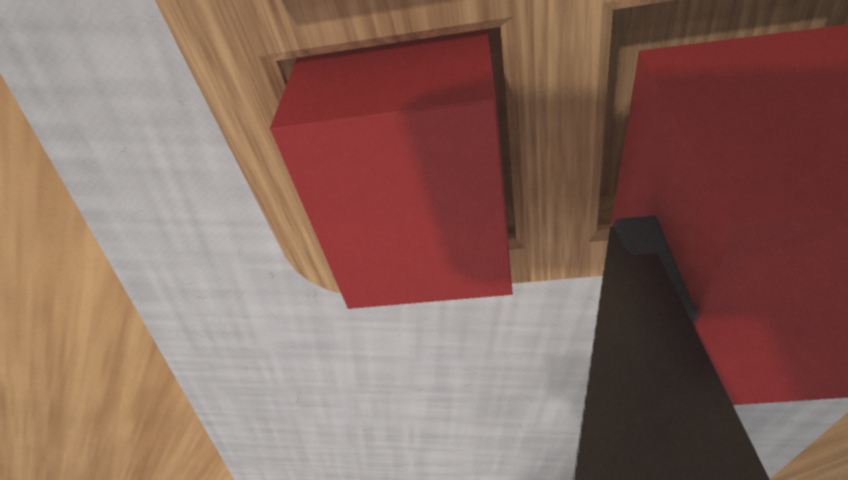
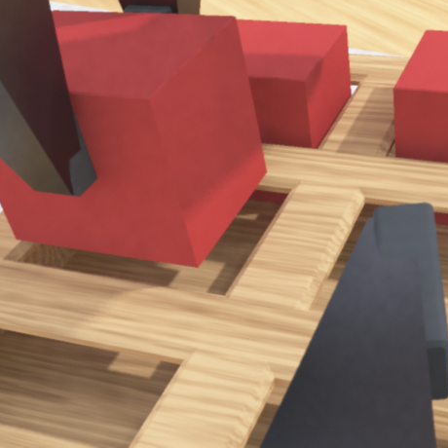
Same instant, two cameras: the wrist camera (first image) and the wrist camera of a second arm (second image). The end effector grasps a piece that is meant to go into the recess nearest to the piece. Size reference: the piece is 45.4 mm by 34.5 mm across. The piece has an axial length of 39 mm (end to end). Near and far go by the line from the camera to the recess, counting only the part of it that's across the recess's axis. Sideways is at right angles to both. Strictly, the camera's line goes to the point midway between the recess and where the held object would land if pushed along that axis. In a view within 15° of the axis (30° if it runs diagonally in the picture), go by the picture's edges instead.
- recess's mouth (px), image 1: (713, 129)
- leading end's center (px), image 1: (716, 151)
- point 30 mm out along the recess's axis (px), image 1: (784, 247)
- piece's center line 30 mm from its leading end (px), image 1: (790, 278)
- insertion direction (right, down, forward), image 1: [0.02, -0.71, 0.70]
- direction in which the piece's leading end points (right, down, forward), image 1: [-0.01, -0.73, 0.68]
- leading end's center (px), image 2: (145, 206)
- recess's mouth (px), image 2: (159, 217)
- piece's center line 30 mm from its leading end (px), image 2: (107, 87)
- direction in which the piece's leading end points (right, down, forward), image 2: [0.12, 0.80, 0.59]
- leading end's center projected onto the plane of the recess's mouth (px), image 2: (148, 216)
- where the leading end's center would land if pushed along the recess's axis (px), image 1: (711, 141)

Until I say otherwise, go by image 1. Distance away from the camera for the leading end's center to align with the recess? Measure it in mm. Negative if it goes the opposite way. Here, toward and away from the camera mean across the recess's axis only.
-2.4

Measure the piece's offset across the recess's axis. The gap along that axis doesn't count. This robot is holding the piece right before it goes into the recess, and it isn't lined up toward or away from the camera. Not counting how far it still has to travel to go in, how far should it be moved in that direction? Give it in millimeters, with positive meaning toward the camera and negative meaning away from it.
+2.4 mm

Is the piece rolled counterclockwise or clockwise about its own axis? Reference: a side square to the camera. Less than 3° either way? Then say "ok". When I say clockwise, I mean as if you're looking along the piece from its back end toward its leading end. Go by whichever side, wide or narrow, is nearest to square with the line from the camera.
clockwise

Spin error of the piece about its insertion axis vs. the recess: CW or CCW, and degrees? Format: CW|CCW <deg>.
CW 2

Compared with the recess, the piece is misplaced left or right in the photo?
Left

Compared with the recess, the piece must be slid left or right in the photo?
Right

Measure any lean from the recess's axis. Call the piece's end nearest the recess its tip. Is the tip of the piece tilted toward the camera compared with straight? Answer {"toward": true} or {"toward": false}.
{"toward": true}

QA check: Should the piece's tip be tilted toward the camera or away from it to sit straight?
The tip should be tilted 3° away from the camera.

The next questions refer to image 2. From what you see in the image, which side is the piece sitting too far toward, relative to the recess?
The left

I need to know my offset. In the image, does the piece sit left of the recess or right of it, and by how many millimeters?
Left of it, 2.2 mm
